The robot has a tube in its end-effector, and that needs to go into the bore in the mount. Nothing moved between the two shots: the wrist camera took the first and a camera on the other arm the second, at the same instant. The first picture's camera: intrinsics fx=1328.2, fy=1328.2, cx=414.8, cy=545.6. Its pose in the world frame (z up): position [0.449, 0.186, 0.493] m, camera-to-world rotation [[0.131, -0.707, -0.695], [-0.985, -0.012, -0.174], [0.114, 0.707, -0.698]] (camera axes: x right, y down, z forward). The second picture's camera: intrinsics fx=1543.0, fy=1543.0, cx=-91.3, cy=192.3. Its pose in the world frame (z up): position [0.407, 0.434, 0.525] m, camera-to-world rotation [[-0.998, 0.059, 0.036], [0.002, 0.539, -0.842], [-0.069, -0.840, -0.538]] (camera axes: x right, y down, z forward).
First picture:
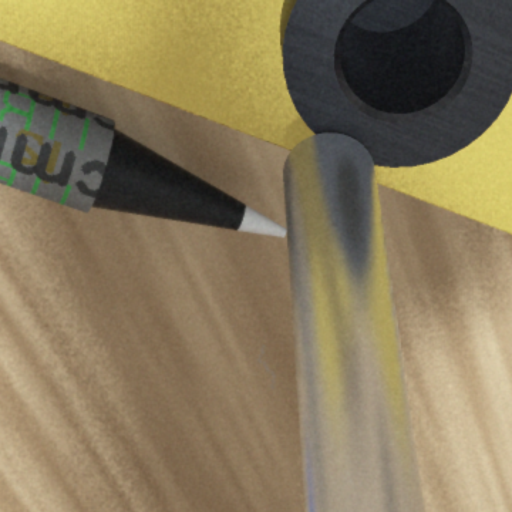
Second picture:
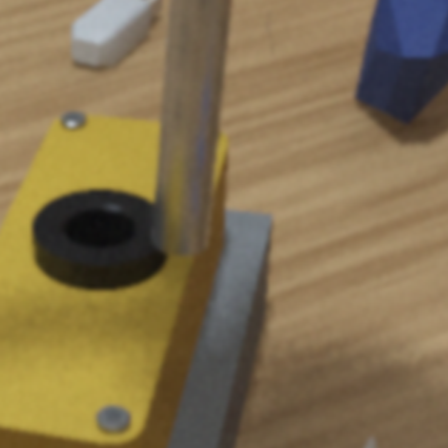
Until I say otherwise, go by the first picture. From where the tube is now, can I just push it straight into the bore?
Not yet. Tilt the tube's tail end 2° closer to the camera, pivoting on its leading end. Move the tube 11.7 mm right and 13.1 mm closer to the camera. Then guide it straight in.
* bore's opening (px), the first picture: (403, 58)
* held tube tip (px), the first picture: (329, 174)
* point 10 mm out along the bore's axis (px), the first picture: (412, 97)
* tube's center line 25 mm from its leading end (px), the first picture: (341, 293)
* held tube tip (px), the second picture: (179, 239)
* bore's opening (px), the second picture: (99, 225)
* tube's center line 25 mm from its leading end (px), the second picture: (188, 136)
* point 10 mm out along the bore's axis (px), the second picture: (99, 185)
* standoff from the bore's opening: 0.4 mm
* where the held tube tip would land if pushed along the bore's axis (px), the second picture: (179, 241)
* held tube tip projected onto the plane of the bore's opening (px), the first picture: (328, 172)

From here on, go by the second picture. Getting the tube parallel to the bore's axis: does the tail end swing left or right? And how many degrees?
3° left

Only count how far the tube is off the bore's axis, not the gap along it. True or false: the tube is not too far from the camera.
True
